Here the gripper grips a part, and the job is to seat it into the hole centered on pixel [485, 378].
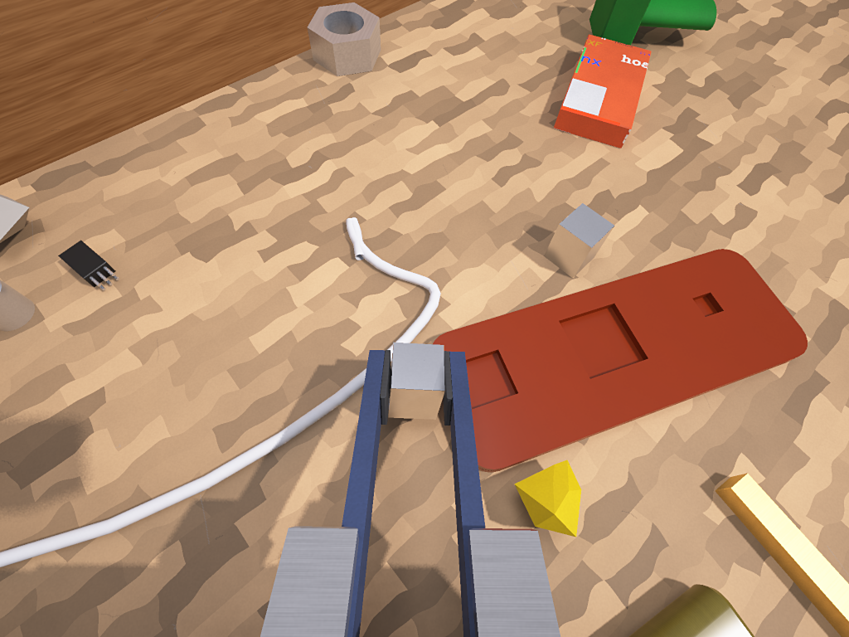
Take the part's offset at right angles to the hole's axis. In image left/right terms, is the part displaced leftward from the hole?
Yes
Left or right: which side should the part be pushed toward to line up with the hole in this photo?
right
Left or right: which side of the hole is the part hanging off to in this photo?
left
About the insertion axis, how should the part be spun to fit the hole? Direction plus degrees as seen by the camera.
CCW 20.2°
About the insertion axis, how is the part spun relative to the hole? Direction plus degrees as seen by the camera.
CW 20.2°
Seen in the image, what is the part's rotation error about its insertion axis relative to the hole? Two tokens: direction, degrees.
clockwise 20.2
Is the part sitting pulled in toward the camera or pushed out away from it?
Pulled in toward the camera, 18.0 mm.
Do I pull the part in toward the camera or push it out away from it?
Push it out away from the camera, 18.0 mm.
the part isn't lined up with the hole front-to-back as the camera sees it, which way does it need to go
back, away from the camera
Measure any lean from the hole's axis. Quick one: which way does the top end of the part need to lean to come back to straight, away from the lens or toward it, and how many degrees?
Toward the lens, 8.3°
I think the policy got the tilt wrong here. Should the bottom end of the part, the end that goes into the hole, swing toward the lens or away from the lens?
away
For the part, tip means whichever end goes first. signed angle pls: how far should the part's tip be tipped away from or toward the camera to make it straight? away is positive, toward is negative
+8.3°
